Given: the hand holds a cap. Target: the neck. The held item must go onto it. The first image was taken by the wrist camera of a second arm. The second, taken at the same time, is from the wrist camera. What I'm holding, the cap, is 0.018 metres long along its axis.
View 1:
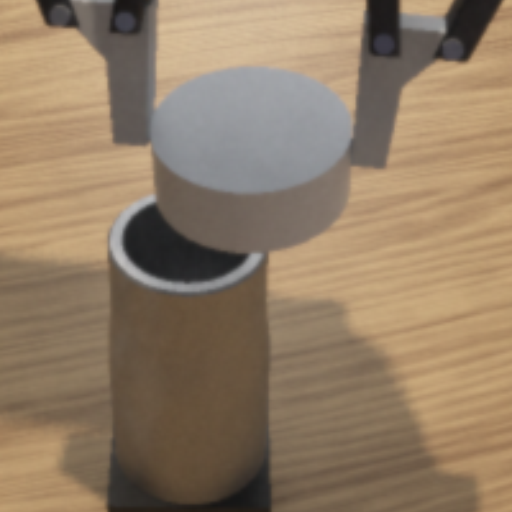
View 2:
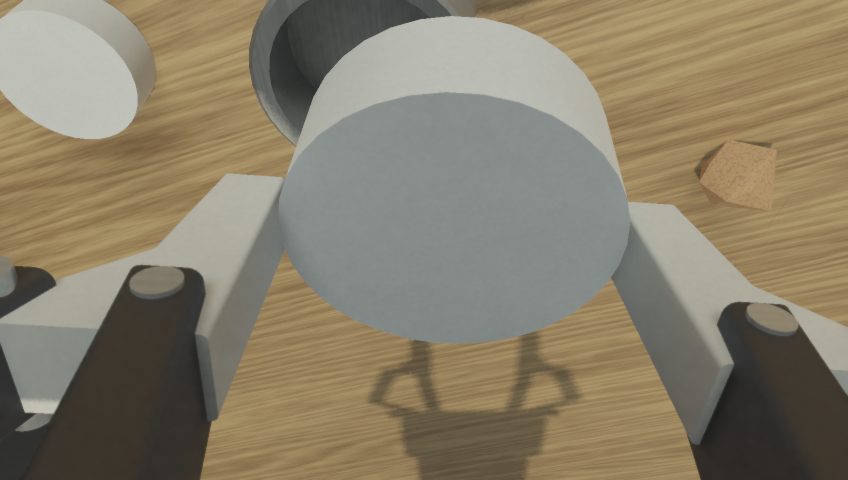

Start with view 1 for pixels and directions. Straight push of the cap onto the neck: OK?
No. Swing the cap's back end 3° right and 2° to the far side, pivoting on its leading end. Move the cap 15.7 mm left and 3.2 mm to the far side. Then slide it straight on.
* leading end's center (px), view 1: [252, 186]
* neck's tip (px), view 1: [187, 238]
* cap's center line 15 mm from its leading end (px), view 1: [251, 137]
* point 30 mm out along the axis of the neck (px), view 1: [187, 142]
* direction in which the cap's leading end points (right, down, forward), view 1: [0.00, 0.78, 0.62]
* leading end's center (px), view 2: [455, 159]
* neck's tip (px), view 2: [364, 83]
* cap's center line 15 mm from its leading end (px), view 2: [452, 225]
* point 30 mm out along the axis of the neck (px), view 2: [345, 187]
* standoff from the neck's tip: 19.6 mm
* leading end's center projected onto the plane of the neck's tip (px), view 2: [453, 95]
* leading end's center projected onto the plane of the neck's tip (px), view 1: [250, 247]
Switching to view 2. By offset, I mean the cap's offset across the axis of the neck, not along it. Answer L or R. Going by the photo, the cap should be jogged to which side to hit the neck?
L
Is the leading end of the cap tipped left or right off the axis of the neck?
right
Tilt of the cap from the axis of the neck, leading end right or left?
right
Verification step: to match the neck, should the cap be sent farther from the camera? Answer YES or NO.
NO
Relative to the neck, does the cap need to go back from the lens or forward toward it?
Forward toward the lens, 1.0 mm.
